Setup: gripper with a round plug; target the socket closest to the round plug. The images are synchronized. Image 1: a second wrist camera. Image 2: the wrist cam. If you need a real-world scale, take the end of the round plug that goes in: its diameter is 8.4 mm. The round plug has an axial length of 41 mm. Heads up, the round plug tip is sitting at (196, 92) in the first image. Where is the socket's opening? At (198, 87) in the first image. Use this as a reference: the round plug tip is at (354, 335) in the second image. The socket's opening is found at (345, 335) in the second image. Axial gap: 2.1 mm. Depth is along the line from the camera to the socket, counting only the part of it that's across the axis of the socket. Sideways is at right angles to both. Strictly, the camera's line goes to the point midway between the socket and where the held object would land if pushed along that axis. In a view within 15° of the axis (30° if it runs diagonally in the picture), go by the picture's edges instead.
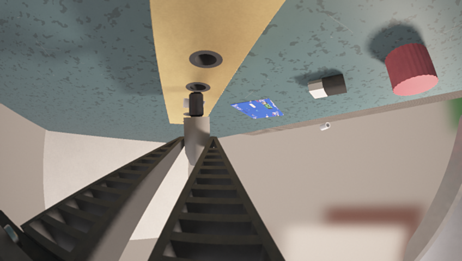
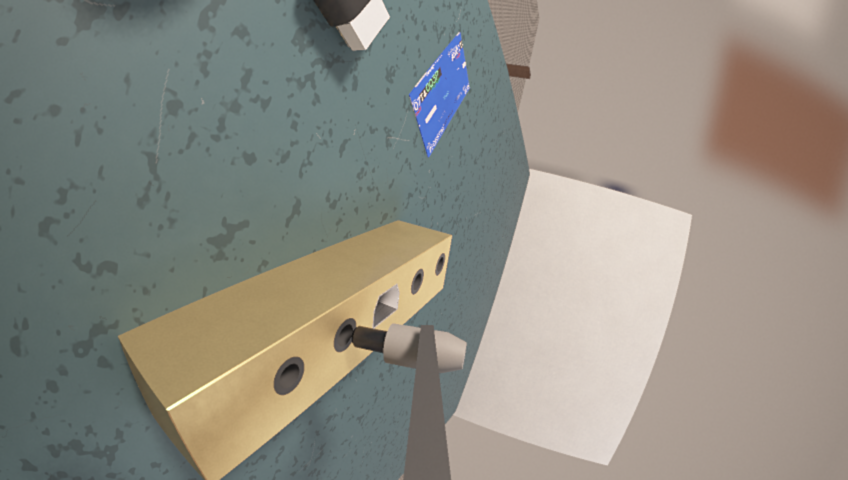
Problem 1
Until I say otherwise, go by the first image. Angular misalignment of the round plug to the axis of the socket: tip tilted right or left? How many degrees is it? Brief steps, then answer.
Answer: Tip at (196, 92)
30 mm back along its center line: (197, 145)
If it were straight, that would be at (193, 145)
The difference has a component of 3.8 px right
At about 1.8 px/mm, that's 3.8 / 1.8 = 2.1 mm
Its back end leans asin(2.1 / 30) = 4° that way, so its tip points left
=> Left, 4°

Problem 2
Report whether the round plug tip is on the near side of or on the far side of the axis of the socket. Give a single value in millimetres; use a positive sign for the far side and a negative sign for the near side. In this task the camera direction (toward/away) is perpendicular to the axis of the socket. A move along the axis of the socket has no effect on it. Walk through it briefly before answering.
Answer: The first image: tip at (196, 92), socket at (198, 87)
The second image: tip at (354, 335), socket at (345, 335)
Let g be the gap along the axis, d the offset away from the first image's camera, and s the offset to the right in the first image
s ≈ -0.9 mm
In the first image it looks 3.1 mm out along the axis: 0.91 g + 0.4 d = 3.1
In the second image it looks -1.4 mm across the axis (down is positive): -0.73 d - 0.68 s = -1.4
Solving: g = 2.2 mm, d = 2.8 mm
=> 2.8

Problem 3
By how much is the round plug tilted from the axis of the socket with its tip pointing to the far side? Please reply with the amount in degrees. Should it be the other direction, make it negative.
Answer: -14
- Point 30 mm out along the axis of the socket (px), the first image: (195, 140)
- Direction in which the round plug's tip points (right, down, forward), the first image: [-0.02, -1.00, -0.09]
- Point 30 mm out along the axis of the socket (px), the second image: (417, 368)
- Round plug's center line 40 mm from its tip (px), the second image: (461, 355)
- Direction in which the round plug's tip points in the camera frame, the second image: [-0.98, -0.12, 0.19]
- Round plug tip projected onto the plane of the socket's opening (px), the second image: (349, 333)
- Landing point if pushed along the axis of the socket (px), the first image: (196, 89)
